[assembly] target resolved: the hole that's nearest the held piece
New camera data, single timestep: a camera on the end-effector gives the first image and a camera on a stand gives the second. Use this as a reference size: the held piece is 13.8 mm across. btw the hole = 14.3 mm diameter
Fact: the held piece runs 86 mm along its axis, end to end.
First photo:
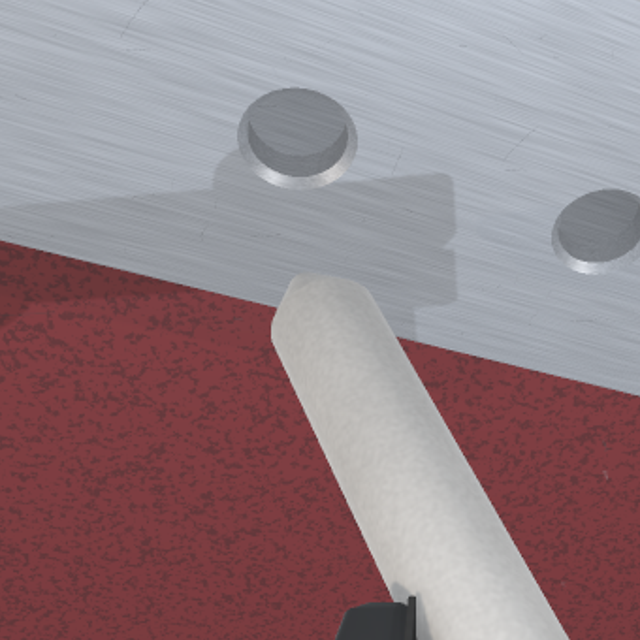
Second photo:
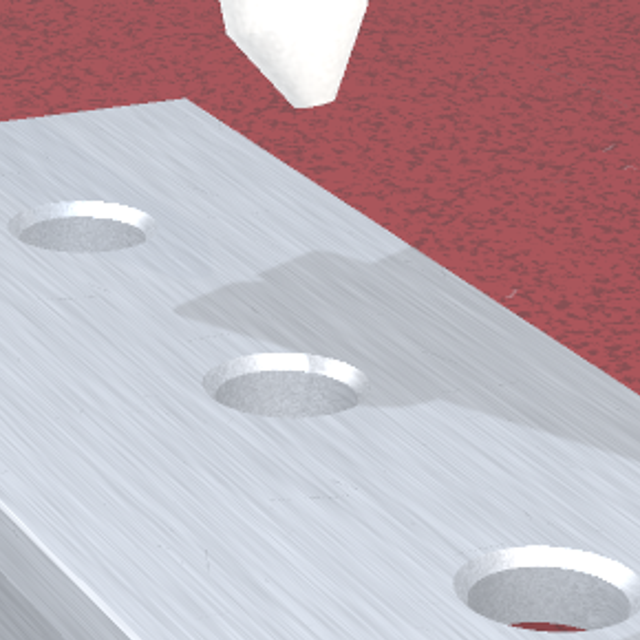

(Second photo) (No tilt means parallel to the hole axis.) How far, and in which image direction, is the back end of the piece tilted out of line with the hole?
14° to the left

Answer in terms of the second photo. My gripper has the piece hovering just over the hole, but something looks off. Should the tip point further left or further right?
Further left.

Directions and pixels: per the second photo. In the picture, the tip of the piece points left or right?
right

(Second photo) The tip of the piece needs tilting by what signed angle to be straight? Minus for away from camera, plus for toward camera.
-10°

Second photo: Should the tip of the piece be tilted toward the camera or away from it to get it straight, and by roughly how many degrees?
Away from the camera, 10°

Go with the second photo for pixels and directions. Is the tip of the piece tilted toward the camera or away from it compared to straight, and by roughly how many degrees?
Toward the camera, 10°

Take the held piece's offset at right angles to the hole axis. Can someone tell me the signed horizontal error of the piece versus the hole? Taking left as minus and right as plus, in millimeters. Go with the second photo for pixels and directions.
+1.9 mm

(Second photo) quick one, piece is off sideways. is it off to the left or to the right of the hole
to the right

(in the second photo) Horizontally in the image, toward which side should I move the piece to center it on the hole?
The left.

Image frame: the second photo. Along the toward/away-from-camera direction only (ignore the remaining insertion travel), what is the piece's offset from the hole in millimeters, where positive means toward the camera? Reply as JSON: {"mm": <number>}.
{"mm": -2.6}
